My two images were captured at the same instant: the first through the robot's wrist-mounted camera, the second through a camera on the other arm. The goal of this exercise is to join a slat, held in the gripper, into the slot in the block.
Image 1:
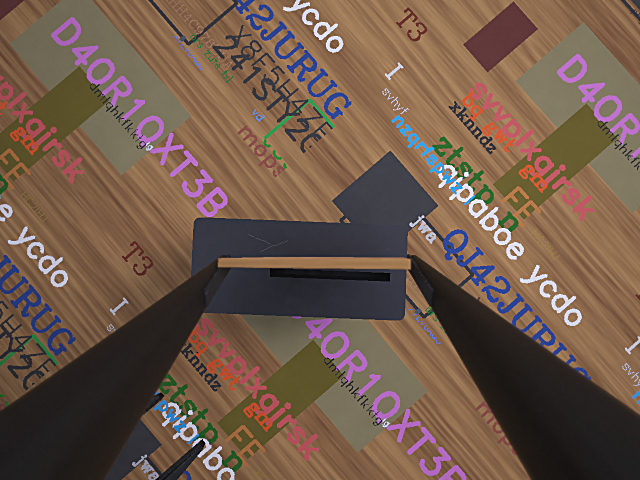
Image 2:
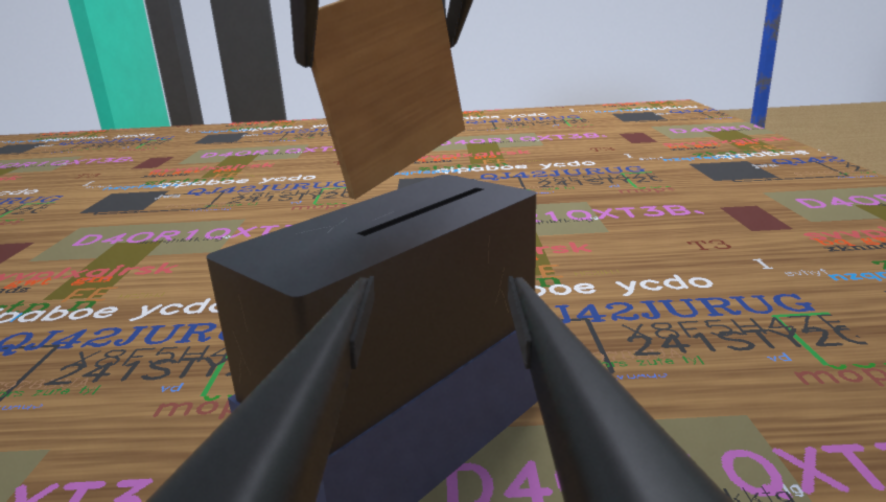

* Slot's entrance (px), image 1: [330, 274]
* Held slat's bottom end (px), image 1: [337, 260]
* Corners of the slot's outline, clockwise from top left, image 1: [270, 268], [390, 272], [389, 281], [269, 276]
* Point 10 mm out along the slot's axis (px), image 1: [330, 276]
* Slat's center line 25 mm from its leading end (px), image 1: [328, 261]
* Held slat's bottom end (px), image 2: [412, 161]
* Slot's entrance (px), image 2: [426, 209]
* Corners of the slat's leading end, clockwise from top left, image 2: [349, 198], [459, 129], [465, 129], [355, 199]
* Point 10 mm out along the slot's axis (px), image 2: [424, 182]
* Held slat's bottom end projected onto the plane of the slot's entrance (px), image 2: [415, 203]
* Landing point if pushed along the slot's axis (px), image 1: [335, 259]

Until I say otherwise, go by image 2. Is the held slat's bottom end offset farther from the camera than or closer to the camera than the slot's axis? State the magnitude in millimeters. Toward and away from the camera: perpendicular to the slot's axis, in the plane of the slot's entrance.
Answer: 7.9 mm farther

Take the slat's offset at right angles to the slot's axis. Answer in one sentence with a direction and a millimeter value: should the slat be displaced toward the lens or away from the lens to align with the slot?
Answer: It should be displaced 7.9 mm toward the lens.

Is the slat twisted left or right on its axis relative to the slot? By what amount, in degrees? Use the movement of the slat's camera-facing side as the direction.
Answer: 2° right

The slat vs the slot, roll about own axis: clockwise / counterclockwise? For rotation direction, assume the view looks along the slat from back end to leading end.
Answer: Counterclockwise

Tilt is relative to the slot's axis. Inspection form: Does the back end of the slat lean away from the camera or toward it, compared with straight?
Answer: The back end leans 8° toward the camera.

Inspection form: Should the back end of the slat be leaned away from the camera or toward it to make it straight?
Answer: The back end should be leaned 8° away from the camera.

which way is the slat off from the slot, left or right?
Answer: left

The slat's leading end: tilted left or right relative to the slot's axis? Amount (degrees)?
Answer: 9° right

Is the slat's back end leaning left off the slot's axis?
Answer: Yes
